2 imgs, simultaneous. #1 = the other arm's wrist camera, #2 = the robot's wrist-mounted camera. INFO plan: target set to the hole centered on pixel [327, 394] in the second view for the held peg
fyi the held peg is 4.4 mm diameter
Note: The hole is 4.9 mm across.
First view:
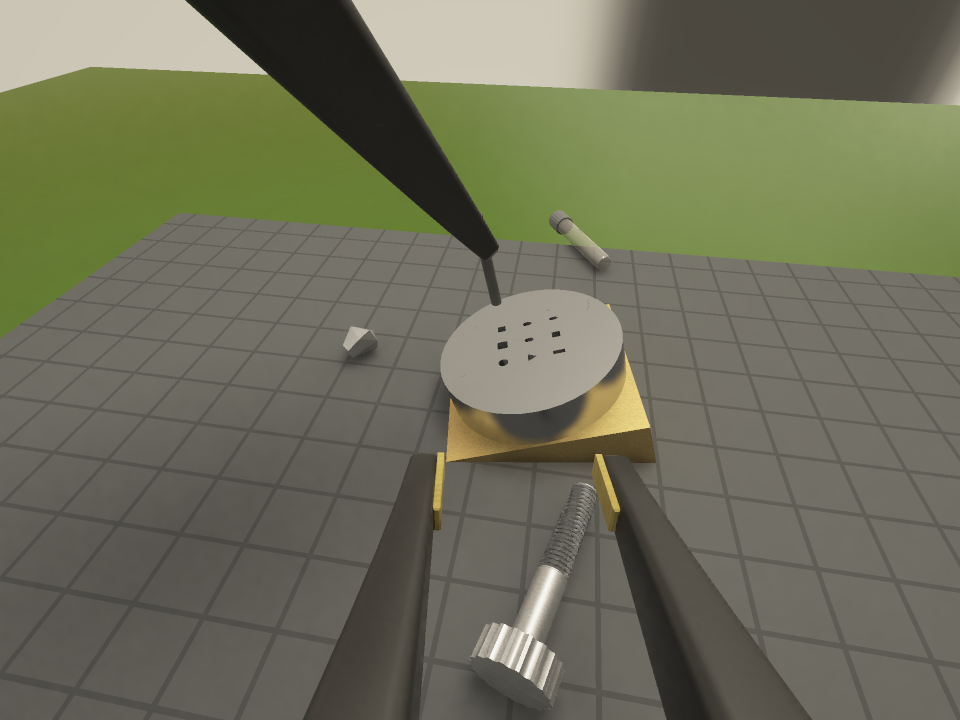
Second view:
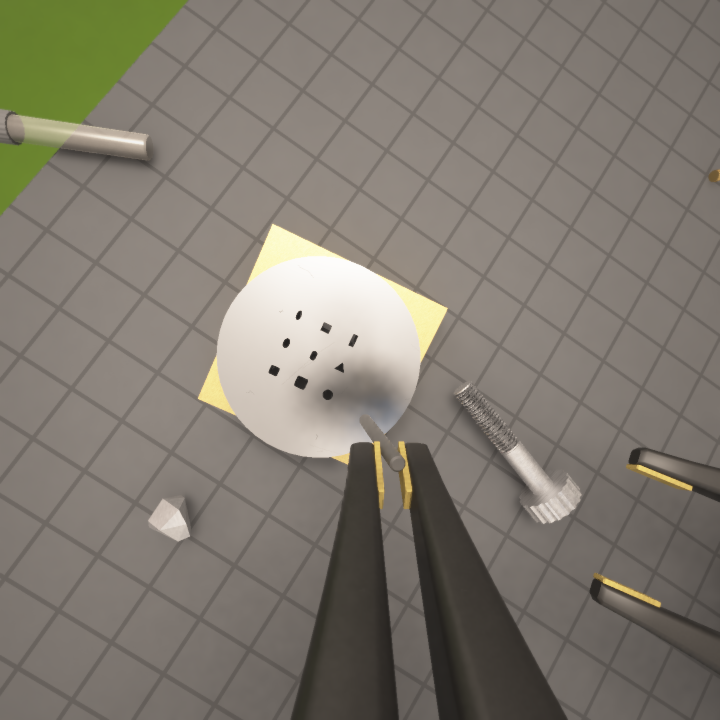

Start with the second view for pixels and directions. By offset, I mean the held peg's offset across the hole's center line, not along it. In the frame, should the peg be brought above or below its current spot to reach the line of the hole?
Below
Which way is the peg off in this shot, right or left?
It's off to the right.
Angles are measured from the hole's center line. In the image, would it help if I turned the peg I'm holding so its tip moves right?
Yes
